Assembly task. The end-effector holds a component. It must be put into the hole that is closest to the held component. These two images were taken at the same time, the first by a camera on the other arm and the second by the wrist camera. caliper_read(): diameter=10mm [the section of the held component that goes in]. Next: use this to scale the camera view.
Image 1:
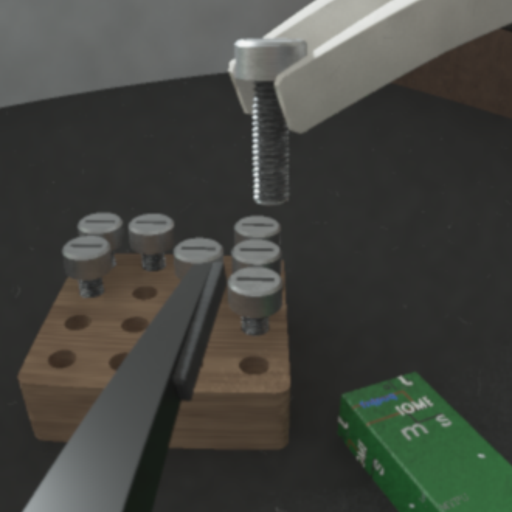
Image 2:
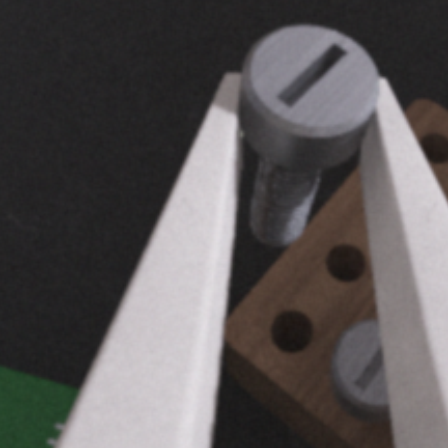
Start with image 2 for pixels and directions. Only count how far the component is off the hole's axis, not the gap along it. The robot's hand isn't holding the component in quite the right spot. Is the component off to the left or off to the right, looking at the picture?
It's off to the left.
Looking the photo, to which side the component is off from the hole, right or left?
Left
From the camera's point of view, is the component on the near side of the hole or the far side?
The near side.
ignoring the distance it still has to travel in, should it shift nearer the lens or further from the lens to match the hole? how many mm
further from the lens, 2.1 mm
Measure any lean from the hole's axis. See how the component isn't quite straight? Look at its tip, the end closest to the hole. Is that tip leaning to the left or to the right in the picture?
Left
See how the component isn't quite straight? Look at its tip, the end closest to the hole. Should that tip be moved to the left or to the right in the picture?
Right
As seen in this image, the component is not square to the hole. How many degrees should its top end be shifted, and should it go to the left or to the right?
5 degrees, to the left
